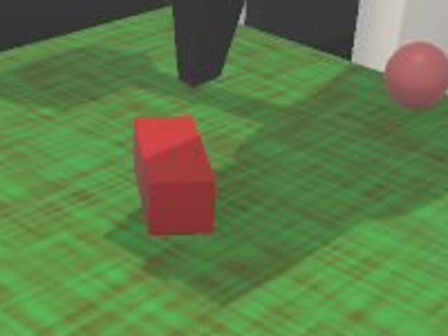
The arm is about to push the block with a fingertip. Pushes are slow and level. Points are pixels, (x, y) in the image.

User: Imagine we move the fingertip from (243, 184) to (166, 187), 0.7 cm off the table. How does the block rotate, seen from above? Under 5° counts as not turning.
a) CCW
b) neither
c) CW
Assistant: c
